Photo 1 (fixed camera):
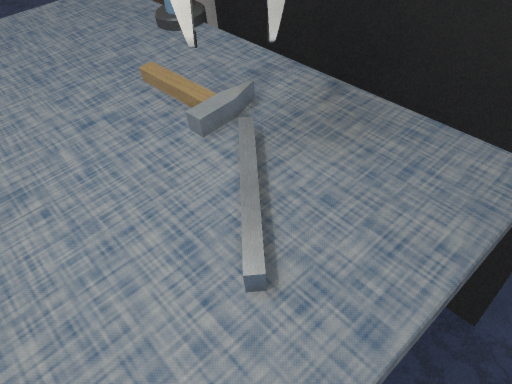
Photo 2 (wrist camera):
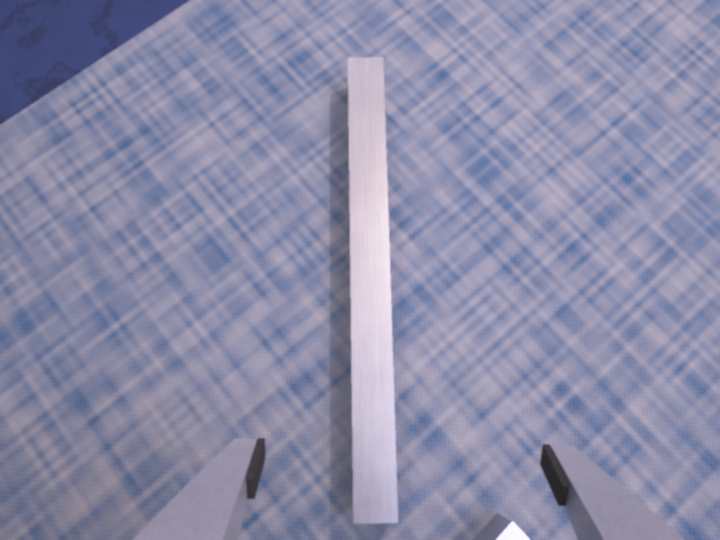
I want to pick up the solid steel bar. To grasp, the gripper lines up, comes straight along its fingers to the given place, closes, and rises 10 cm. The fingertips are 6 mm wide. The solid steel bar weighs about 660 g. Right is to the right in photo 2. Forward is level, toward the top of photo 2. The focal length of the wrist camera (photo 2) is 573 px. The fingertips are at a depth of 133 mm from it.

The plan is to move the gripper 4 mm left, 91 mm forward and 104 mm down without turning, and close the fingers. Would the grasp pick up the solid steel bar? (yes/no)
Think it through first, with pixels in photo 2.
Open fingertips: (303, 234) and (444, 236)
Their height above the table: 17 mm
Way in: clear.
The fingers overlap it by 11 mm from their tips.
Width at the pads: 16 mm
Once gripped, the pads press on it head-on.
Weight: about 660 g
Center of mass: (369, 270)
The pads can hold that.
Answer: yes
